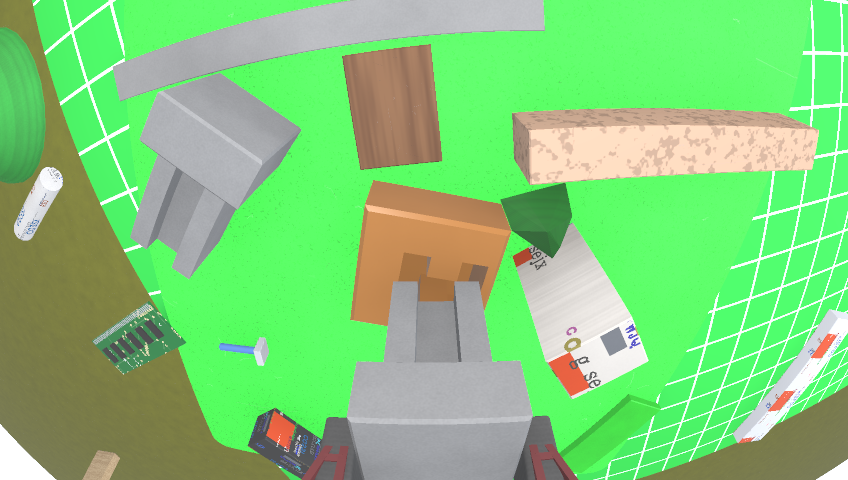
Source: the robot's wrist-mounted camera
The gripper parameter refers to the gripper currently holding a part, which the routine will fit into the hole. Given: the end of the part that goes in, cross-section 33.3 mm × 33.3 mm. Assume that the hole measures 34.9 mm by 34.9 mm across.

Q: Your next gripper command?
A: Roll the part 11° clockwise, as seen from its rear end. Shift the part 0.11 cm right and 0.42 cm toward the camera. Then slide it straight in.
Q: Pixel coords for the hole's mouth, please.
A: [437, 294]
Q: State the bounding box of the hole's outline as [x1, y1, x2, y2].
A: [391, 253, 487, 329]
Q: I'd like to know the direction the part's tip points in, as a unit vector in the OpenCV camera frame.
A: [0.00, -0.49, 0.87]
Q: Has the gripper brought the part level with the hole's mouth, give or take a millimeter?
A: No
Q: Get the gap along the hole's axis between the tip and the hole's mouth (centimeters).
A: 0.87 cm
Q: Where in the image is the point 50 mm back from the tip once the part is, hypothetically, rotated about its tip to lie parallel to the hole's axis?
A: [437, 412]
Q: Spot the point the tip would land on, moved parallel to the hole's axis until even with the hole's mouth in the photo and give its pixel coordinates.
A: [435, 302]
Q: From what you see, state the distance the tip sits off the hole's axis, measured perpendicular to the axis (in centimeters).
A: 0.43 cm
